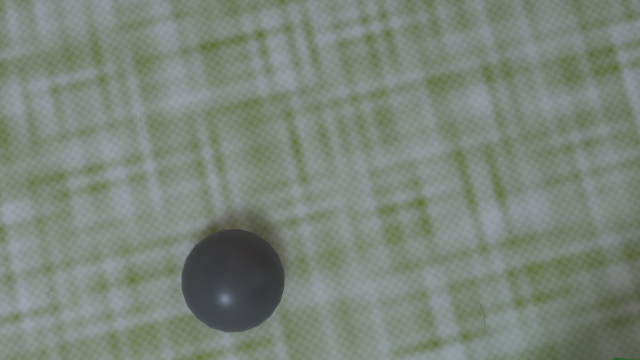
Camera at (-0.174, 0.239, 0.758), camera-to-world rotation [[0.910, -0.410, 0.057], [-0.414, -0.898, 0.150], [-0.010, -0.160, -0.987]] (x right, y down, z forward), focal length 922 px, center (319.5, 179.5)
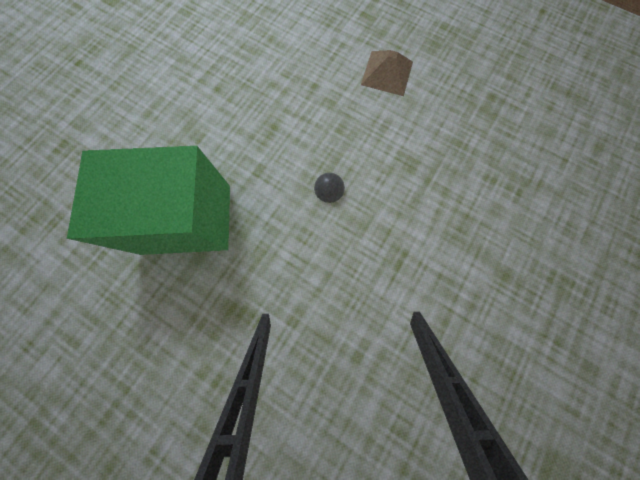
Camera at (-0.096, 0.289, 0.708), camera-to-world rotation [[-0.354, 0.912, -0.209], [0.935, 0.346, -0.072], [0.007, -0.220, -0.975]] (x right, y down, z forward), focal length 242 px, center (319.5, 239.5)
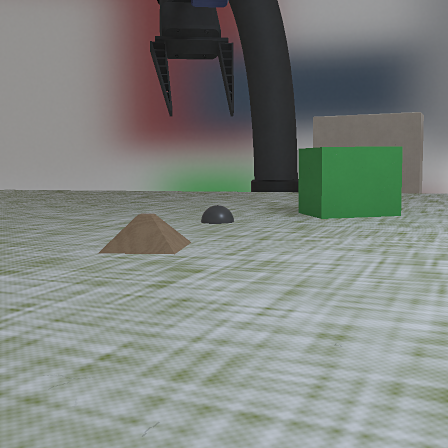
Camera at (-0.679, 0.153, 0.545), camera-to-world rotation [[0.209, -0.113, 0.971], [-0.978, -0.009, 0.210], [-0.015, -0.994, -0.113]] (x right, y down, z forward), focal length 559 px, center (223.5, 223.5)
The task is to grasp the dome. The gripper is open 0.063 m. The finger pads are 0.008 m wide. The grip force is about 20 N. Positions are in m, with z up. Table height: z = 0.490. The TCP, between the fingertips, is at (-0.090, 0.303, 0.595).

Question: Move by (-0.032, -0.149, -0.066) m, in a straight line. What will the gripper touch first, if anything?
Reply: The plastic block
